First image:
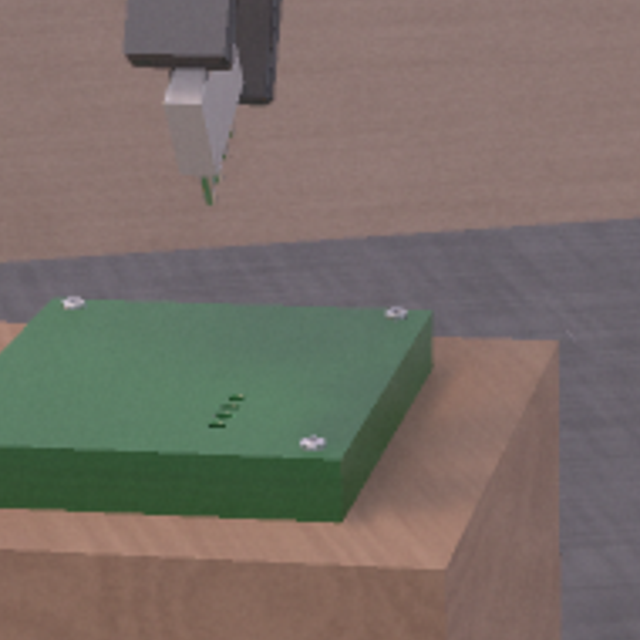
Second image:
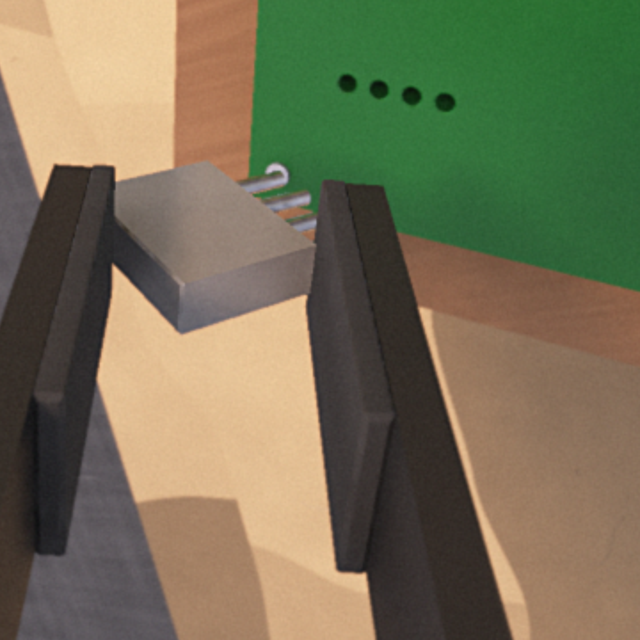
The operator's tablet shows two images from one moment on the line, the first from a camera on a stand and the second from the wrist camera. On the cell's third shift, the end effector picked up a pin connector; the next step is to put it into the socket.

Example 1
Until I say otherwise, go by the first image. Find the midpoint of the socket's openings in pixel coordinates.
(227, 411)

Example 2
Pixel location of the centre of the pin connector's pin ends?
(220, 167)

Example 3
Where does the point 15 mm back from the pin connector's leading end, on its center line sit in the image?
(206, 101)

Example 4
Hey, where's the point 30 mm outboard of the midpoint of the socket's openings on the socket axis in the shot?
(221, 233)

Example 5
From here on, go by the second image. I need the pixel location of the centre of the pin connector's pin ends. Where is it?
(318, 206)

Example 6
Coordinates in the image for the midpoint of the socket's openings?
(394, 93)

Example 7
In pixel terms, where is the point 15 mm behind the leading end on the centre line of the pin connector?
(210, 235)

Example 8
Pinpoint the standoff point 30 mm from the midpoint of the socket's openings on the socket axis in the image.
(328, 170)

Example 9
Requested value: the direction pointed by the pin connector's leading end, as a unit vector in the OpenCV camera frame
[0.84, -0.19, 0.50]

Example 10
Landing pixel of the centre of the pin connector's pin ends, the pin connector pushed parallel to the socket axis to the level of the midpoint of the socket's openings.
(409, 94)

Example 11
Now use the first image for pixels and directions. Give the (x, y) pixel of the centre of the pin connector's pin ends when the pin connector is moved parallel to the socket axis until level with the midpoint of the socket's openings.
(227, 406)

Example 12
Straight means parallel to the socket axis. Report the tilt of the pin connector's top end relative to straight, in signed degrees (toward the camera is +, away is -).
+31.5°

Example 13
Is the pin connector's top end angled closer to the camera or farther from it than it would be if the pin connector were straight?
It's angled closer to the camera.

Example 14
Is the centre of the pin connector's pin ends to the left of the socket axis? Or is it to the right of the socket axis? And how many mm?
0.1 mm right

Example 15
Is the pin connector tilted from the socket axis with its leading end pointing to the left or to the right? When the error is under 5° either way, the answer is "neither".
Right

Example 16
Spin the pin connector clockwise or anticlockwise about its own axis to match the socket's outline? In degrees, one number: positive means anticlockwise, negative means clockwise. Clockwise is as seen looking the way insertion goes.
2.2

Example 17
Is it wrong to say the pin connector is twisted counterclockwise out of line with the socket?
Yes

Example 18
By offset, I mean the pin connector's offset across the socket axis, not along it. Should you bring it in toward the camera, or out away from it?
In toward the camera

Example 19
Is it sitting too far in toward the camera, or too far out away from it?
Too far out away from it

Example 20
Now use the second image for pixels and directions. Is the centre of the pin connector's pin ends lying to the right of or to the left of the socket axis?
Right

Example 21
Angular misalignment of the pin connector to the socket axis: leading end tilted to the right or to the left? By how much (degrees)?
32.2° right

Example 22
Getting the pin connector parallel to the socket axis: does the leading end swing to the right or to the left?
Left
